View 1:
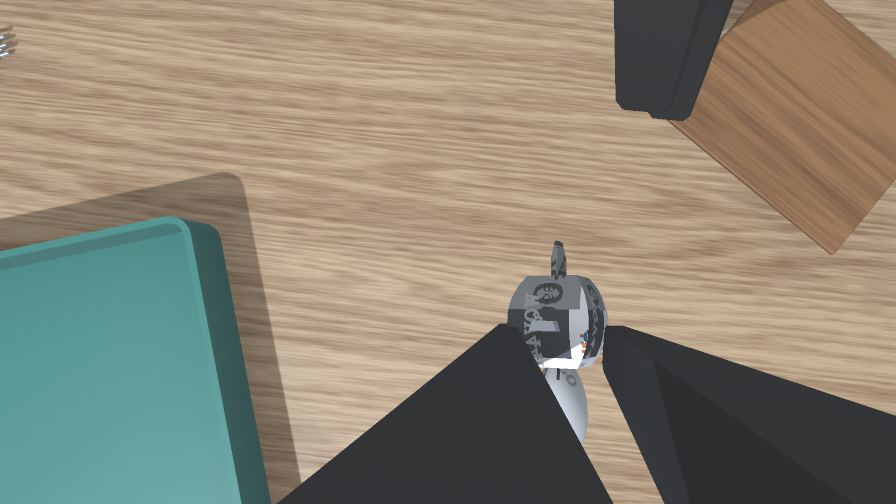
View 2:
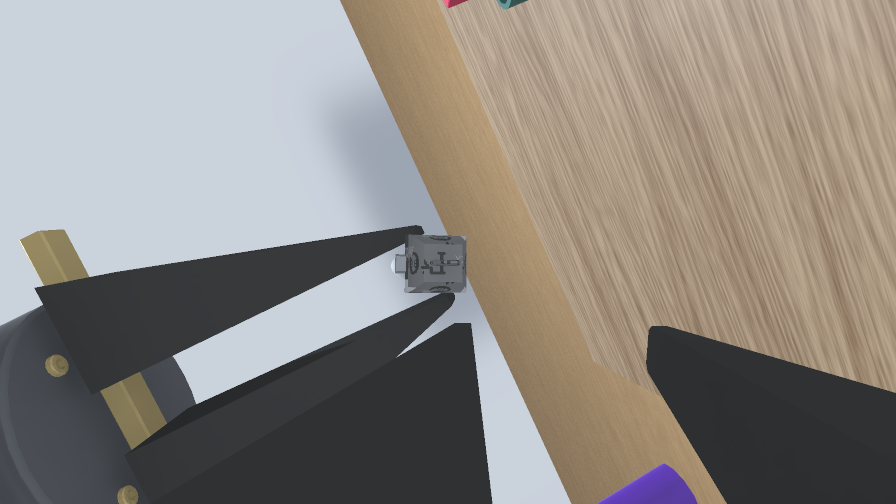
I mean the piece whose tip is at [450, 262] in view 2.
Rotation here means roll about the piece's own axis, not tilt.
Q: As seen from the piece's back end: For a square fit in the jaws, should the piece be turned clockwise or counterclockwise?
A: Clockwise
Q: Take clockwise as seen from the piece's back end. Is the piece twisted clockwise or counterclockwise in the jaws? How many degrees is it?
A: Counterclockwise, 27 degrees
